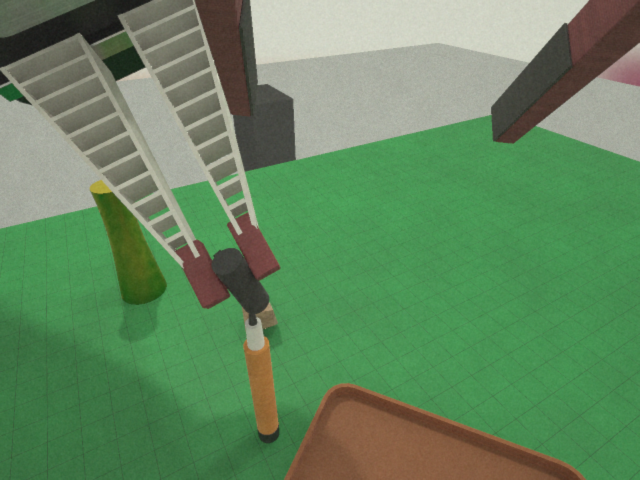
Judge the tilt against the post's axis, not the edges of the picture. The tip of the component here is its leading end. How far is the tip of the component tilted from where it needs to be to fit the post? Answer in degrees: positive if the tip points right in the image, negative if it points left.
+16°
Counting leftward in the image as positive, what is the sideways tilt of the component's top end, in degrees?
16°
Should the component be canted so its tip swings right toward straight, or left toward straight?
Left
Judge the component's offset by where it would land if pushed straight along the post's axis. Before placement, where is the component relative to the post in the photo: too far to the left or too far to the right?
It's too far to the right.
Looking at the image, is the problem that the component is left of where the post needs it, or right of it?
It's right of it.
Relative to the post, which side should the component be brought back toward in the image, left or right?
Left
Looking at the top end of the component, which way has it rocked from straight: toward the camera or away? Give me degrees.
Toward the camera, 13°
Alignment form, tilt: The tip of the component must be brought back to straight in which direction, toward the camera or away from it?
The tip must be brought back 13° toward the camera.
